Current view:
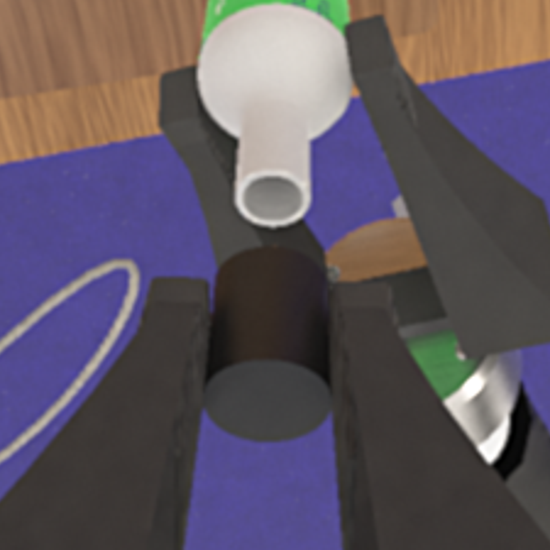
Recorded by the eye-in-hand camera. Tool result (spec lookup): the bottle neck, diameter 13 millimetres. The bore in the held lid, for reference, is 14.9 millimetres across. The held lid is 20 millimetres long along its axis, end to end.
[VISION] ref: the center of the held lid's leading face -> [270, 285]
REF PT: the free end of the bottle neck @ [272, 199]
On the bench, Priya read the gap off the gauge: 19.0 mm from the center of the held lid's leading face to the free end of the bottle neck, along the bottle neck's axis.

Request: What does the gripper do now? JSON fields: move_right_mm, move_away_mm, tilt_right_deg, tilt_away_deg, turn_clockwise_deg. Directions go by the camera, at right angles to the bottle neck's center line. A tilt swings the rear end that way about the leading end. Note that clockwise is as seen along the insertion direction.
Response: {"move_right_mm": 0.0, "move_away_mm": 0.0, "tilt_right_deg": 0, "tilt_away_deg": 0, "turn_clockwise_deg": 0}

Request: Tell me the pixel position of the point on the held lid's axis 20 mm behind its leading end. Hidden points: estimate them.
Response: [267, 401]

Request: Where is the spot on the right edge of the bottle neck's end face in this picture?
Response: [310, 200]

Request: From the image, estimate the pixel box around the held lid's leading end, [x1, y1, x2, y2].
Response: [213, 244, 327, 324]

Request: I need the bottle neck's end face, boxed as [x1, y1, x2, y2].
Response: [235, 170, 310, 226]

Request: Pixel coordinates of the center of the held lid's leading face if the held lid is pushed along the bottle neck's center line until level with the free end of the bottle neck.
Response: [272, 199]

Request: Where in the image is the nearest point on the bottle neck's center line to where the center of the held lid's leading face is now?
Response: [270, 285]

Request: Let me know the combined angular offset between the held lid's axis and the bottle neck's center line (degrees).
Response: 0°

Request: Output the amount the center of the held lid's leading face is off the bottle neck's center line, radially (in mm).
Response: 0.0 mm
